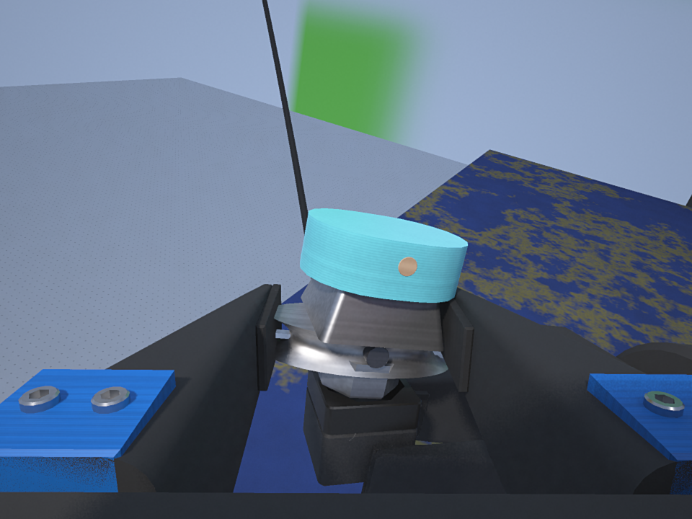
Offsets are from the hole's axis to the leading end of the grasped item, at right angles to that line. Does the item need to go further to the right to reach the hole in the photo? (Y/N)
Y
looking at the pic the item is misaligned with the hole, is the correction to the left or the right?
to the right
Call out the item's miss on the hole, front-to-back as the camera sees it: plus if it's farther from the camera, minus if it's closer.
-2.2 mm
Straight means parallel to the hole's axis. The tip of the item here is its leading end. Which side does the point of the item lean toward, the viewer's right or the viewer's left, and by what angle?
The viewer's left, 5°
